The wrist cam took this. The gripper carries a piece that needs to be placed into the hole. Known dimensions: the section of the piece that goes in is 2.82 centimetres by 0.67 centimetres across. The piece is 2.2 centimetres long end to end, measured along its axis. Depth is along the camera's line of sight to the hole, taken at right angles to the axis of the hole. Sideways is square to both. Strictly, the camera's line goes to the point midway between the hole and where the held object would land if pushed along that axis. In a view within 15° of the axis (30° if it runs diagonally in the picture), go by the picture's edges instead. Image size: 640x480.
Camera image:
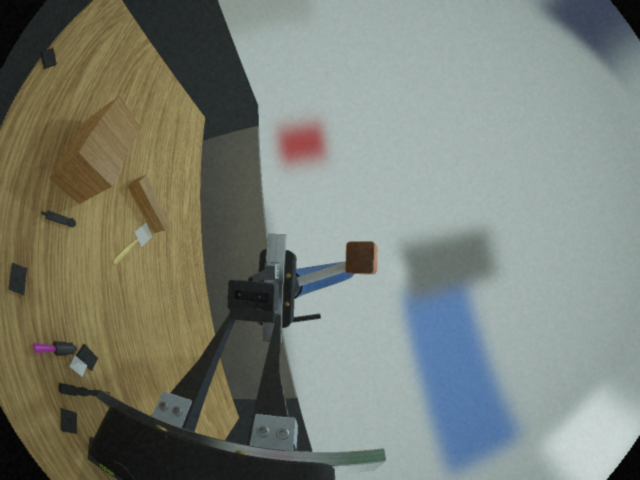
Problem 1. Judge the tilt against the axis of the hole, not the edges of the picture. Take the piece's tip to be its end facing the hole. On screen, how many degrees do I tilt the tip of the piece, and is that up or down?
15°, up
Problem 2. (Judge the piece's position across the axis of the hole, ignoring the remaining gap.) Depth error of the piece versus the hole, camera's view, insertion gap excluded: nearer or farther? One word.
nearer
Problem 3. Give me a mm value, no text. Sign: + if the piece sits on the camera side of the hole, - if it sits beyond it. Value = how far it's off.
4.5
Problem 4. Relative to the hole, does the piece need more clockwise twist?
Yes.
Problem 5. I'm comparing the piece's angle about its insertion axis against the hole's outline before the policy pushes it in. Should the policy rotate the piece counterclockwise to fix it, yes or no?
No.
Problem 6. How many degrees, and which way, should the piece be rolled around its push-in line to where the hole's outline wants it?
3° clockwise.
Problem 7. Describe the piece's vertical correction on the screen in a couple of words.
Move it up
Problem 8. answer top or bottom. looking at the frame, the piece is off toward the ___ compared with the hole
bottom
